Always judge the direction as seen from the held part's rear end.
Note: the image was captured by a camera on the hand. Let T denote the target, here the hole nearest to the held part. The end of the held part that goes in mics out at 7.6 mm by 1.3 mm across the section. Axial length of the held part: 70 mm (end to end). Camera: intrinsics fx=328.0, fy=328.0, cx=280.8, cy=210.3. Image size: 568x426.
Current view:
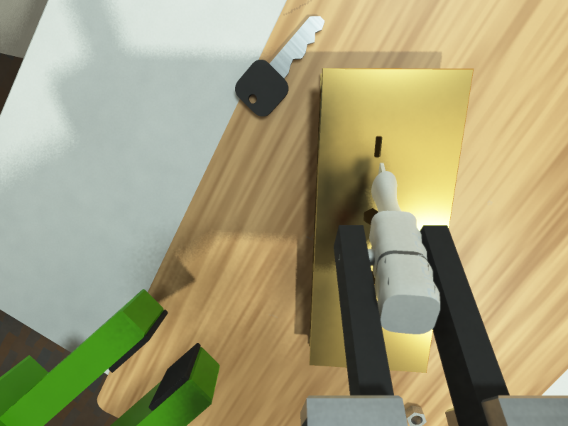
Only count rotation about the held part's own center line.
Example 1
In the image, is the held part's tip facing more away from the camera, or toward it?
Away
